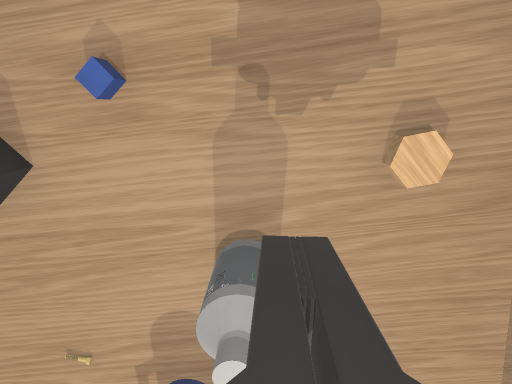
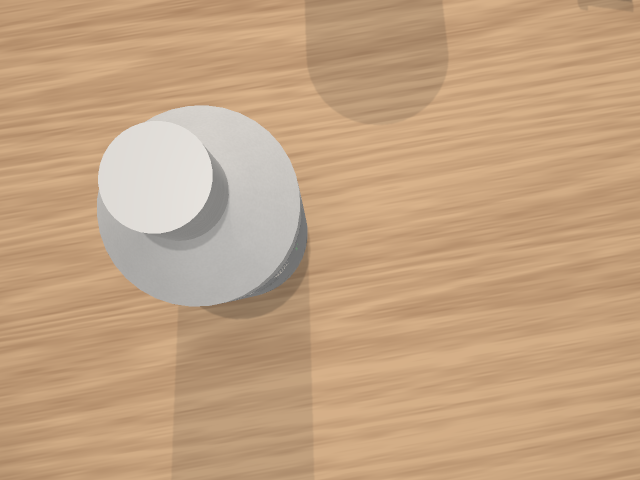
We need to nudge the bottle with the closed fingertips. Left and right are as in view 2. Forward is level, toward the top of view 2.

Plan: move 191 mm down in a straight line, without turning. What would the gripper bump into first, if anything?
Nothing
